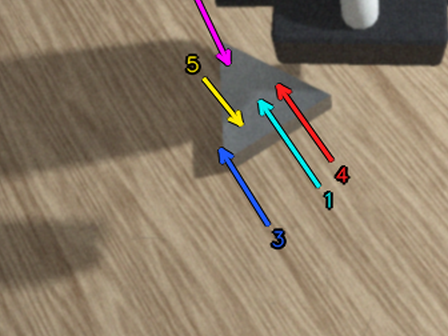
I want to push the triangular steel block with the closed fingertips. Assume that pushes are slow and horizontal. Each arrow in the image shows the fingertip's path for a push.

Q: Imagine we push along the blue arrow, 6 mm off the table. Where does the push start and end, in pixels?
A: From (267, 224) to (221, 150)

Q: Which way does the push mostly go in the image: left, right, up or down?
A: up

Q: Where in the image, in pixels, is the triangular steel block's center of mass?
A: (259, 103)

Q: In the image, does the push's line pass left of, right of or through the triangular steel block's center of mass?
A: Left of it

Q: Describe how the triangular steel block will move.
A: It slides, and turns clockwise by about 25° (seen from above).
